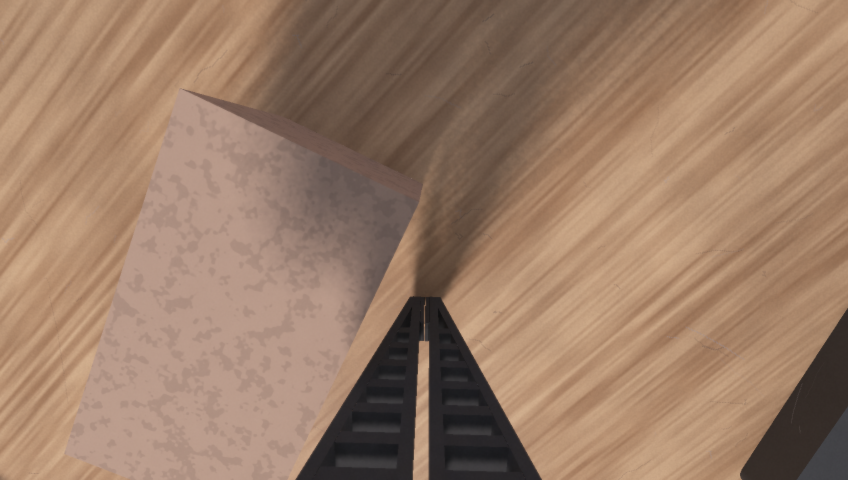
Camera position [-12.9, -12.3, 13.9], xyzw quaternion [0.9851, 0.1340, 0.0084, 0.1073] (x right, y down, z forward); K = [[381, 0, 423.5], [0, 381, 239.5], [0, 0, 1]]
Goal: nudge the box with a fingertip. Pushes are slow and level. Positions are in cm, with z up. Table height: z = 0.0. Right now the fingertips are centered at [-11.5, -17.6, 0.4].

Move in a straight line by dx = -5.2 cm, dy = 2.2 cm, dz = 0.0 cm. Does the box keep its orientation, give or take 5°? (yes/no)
no
